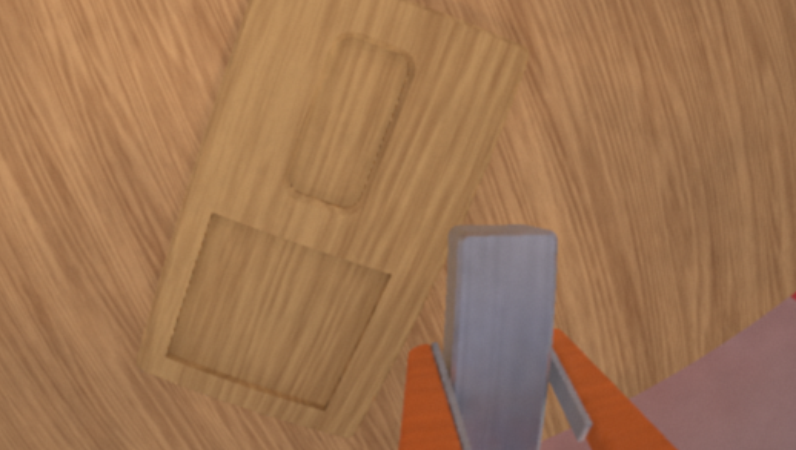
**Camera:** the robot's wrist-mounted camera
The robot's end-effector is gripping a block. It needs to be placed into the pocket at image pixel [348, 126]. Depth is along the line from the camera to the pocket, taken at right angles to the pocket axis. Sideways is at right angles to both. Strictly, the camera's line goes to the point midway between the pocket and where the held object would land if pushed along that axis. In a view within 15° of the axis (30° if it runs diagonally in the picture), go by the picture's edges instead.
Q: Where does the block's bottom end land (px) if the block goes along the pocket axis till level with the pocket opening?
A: (431, 219)

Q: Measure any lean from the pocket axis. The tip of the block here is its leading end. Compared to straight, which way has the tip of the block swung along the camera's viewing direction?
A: Away from the camera

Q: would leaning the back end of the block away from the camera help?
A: yes

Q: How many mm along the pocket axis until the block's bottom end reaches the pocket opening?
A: Unclear when looking along the axis: roughly 71 to 92 mm. A side view would settle it.

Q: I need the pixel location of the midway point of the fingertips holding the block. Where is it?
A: (486, 343)

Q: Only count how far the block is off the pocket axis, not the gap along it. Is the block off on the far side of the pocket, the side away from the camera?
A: Yes

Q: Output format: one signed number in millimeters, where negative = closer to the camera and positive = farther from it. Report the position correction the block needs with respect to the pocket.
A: -44

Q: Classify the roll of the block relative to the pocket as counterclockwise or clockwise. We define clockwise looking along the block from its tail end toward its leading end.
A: counterclockwise

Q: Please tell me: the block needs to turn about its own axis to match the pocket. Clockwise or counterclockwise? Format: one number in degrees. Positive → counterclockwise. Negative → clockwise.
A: -20.1

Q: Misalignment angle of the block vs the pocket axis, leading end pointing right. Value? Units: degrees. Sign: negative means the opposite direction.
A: 0.3

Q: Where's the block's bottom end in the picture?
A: (485, 334)

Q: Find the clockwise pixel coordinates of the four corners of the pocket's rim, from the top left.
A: (341, 32), (414, 59), (354, 214), (283, 190)

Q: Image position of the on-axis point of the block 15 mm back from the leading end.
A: (495, 351)

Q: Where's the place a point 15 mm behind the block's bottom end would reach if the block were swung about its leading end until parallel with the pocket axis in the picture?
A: (501, 370)
